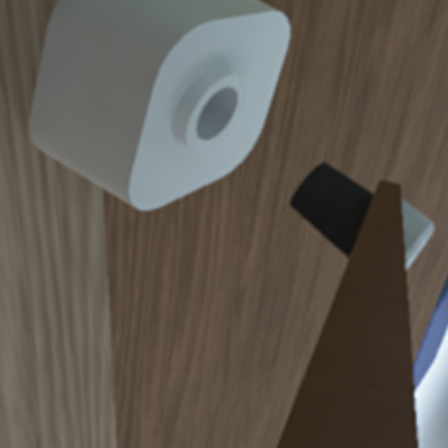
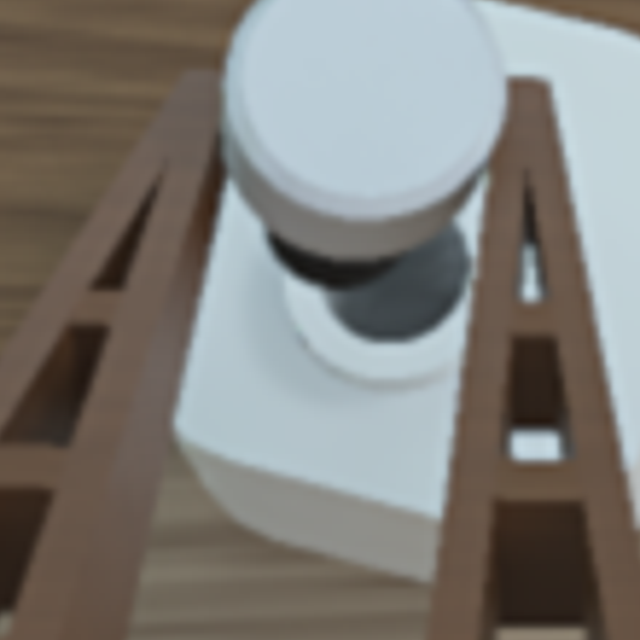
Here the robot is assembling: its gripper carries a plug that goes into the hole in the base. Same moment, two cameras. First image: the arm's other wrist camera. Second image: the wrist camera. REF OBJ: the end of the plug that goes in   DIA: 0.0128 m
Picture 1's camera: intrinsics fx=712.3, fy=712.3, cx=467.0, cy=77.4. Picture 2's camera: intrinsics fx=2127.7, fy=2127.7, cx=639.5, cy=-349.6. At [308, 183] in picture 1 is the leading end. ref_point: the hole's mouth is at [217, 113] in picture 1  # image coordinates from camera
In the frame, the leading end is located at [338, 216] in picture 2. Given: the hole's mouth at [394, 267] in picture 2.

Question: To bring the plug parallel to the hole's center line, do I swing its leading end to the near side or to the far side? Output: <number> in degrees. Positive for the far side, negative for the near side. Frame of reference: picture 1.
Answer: 7
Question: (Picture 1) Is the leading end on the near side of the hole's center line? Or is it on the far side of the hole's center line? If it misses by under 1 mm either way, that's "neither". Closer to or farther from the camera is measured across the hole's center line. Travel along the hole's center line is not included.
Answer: Near side
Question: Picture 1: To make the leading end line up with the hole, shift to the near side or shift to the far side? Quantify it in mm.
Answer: Far side, 5 mm
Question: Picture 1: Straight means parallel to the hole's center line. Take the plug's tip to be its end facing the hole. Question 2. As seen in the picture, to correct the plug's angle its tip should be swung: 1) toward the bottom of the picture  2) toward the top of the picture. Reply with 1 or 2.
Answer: 1
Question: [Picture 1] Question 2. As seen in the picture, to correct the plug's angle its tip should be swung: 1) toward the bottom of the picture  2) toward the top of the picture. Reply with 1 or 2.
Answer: 1
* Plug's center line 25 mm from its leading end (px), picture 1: [406, 259]
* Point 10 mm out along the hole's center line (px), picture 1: [254, 134]
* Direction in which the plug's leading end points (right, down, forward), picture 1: [-0.80, -0.58, 0.14]
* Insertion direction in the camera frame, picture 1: [-0.87, -0.43, 0.22]
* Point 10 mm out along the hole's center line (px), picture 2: [383, 225]
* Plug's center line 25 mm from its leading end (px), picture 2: [367, 81]
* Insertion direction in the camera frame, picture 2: [0.00, 0.58, 0.81]
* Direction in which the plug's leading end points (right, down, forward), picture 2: [-0.19, 0.56, 0.81]
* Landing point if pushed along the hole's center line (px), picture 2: [376, 338]
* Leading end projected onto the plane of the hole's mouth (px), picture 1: [198, 122]
